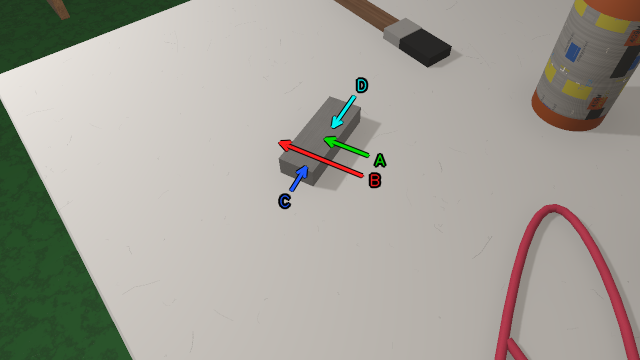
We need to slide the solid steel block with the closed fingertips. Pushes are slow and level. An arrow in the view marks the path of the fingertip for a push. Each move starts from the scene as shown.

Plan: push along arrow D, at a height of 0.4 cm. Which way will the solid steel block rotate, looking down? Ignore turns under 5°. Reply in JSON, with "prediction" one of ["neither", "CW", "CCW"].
{"prediction": "neither"}

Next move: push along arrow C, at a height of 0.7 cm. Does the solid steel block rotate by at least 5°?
No
